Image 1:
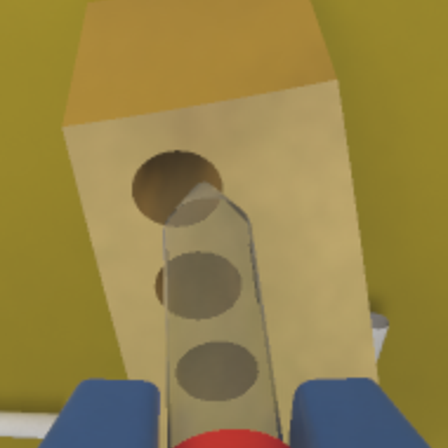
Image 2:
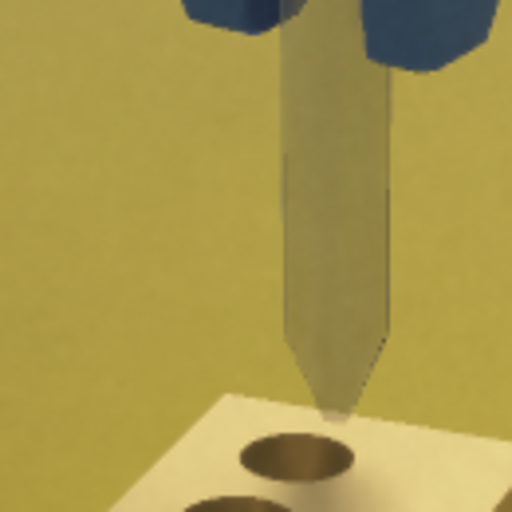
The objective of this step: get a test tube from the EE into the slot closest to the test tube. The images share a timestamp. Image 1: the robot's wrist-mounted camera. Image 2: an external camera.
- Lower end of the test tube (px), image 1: (203, 190)
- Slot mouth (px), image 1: (177, 189)
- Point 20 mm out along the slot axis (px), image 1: (177, 286)
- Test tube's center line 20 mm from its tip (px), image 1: (213, 299)
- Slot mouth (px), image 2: (296, 457)
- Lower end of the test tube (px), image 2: (336, 417)
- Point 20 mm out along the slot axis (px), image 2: (297, 251)
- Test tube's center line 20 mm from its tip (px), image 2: (336, 214)
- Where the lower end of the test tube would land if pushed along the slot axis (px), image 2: (336, 456)
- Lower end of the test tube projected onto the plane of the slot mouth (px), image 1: (202, 174)

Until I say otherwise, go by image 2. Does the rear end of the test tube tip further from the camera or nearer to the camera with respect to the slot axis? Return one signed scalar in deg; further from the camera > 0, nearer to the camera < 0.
-3

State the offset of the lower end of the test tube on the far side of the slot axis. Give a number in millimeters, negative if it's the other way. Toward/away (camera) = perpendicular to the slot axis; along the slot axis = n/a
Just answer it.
0.2

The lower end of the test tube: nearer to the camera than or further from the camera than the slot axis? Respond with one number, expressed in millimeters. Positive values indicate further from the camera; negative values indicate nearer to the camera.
0.2

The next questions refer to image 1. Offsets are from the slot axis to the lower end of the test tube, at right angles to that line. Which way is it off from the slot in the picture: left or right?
Right
